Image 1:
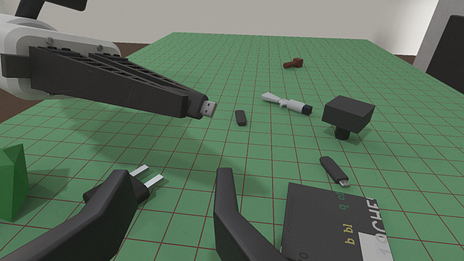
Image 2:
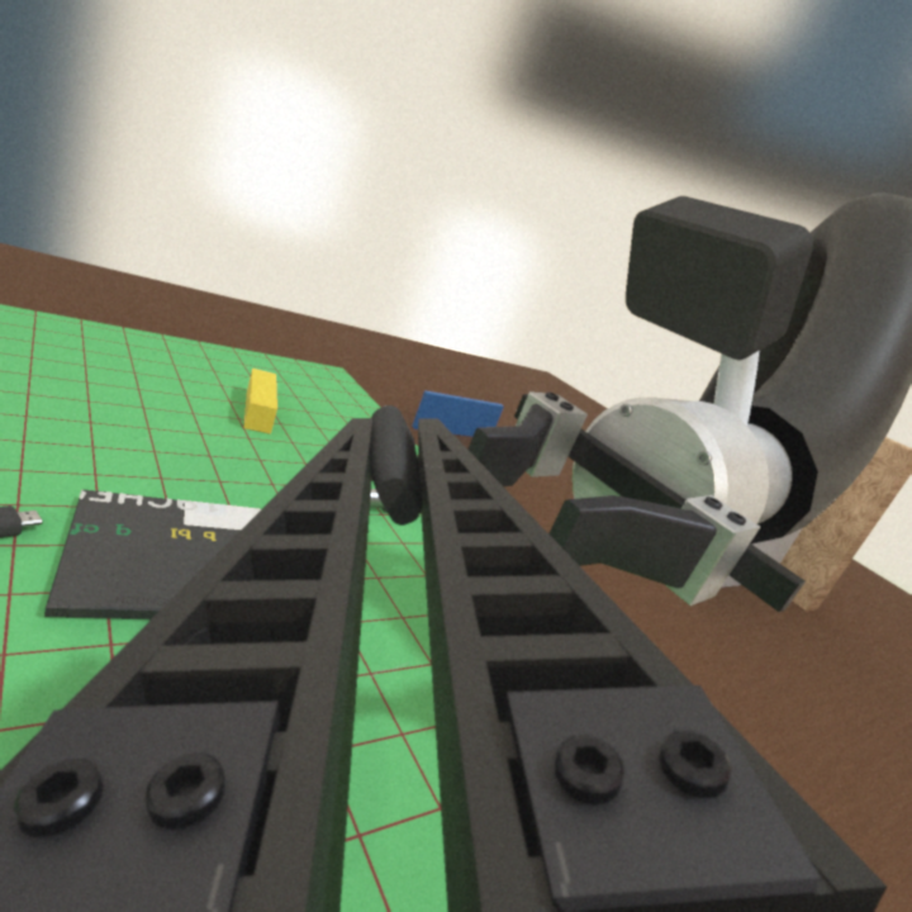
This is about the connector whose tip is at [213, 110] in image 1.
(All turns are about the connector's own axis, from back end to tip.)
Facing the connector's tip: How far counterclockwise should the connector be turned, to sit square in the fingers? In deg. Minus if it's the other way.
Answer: 26
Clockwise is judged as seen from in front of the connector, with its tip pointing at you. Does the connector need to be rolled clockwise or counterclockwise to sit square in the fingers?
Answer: counterclockwise
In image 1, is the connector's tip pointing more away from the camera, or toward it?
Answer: toward
